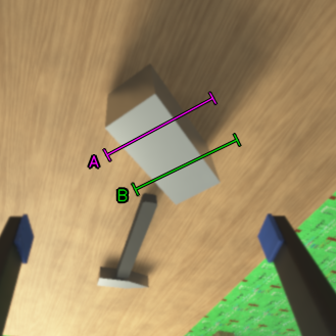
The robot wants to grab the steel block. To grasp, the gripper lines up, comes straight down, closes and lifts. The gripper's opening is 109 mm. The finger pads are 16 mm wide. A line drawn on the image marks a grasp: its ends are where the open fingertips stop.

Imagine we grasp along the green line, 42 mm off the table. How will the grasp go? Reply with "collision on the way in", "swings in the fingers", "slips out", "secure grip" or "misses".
swings in the fingers
